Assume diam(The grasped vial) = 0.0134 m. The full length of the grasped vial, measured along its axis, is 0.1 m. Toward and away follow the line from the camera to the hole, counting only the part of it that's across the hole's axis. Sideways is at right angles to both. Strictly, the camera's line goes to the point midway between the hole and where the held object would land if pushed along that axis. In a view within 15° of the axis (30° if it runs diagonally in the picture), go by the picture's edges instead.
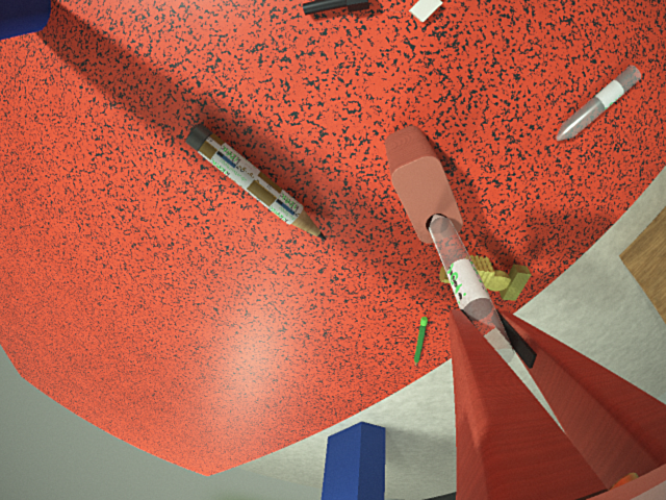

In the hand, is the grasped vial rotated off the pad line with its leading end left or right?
left
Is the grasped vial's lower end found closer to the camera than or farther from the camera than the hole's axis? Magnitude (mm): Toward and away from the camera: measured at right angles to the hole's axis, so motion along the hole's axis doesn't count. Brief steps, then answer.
Leading end at [435, 216], hole at [437, 223]
Gap along the axis ≈ 0.3 mm
Pushed straight in, it lands at [435, 216]
Its miss has a component of 7.6 px closer to the camera
Scale that way ≈ 1.42 px/mm
Offset = 7.6 / 1.42 = 5.4 mm
Answer: closer, 5.4 mm
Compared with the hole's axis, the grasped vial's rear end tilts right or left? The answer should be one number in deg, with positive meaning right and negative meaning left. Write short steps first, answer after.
Leading end at [435, 216]
50 mm back along its center line: [460, 270]
If it were straight, that would be at [454, 273]
The difference has a component of 7.4 px right
At about 2.14 px/mm, that's 7.4 / 2.14 = 3.5 mm
Its rear end leans asin(3.5 / 50) = 4° that way, so its leading end points left
Answer: 4
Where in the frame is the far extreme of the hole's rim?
[440, 233]
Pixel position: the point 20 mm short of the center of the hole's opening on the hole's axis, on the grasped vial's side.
[443, 243]
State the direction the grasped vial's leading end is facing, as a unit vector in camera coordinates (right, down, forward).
[0.02, -0.57, 0.82]
